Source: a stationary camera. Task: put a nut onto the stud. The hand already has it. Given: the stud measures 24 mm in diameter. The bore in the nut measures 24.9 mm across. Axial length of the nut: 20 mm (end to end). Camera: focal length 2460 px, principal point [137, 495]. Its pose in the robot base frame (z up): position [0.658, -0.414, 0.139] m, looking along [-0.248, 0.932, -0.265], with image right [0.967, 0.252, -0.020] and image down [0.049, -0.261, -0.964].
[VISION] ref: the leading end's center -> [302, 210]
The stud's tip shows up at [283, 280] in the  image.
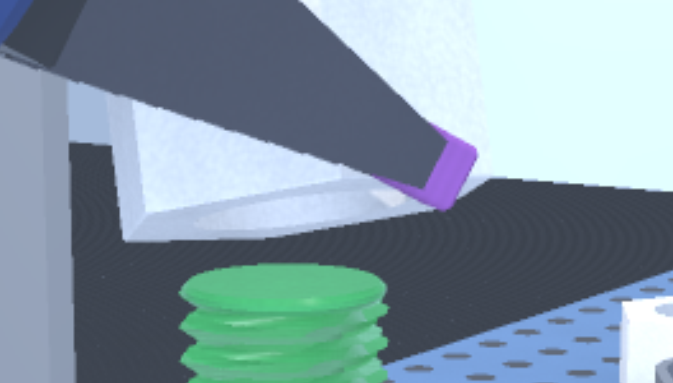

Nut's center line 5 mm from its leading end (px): [297, 166]
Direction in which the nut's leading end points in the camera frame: [0.12, 0.99, -0.02]
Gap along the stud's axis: 7.8 mm
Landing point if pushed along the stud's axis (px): [302, 279]
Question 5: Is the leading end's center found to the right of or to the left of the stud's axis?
Right
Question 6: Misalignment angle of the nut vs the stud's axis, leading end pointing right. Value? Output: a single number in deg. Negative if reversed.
+7
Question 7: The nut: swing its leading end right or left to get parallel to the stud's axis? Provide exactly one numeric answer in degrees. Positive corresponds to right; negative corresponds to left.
-7
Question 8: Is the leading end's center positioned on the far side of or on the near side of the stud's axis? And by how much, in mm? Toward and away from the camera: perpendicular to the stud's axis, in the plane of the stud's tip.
0.6 mm to the far side
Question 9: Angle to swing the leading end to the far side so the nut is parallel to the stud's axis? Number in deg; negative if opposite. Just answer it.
+16
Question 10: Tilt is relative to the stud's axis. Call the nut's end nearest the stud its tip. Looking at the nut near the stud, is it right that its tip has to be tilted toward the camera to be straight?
No
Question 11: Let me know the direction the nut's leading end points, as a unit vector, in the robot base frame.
[0.17, -0.25, -0.95]
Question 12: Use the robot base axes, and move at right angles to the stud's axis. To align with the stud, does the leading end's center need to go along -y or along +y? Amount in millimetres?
1.0 mm -y
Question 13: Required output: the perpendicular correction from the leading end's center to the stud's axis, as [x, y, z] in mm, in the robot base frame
[-2.0, -1.0, 0.0]
